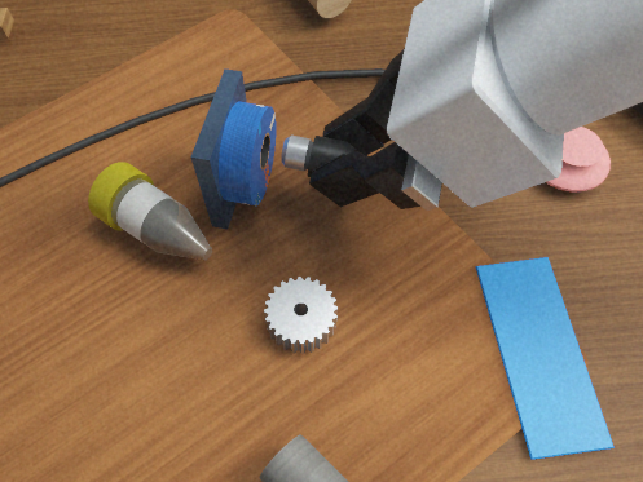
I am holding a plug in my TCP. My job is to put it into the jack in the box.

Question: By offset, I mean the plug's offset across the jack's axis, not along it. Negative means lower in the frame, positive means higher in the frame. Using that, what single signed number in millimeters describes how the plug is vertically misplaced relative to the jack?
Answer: +2.1 mm

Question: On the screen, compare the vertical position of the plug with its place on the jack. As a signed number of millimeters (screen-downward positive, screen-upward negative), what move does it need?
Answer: +2.1 mm
